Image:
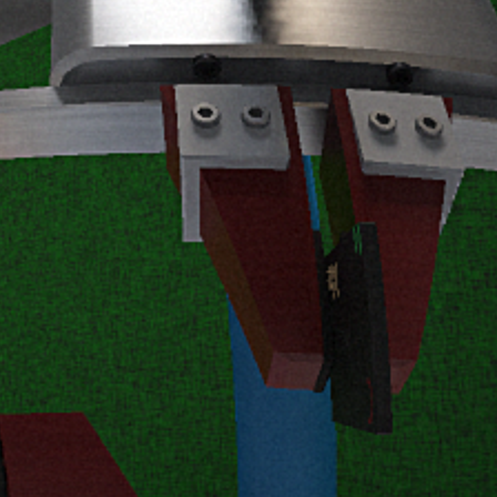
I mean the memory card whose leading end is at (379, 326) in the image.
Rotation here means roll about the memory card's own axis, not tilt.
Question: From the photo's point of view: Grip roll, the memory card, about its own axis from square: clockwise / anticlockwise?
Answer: Anticlockwise
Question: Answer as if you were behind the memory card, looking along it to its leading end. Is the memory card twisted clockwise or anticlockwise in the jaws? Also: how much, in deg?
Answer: 4 degrees clockwise
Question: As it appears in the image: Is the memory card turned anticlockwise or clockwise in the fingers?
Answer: Anticlockwise
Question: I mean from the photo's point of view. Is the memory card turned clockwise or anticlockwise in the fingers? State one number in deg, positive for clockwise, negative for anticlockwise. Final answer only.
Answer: -4
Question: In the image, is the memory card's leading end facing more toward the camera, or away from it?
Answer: Toward
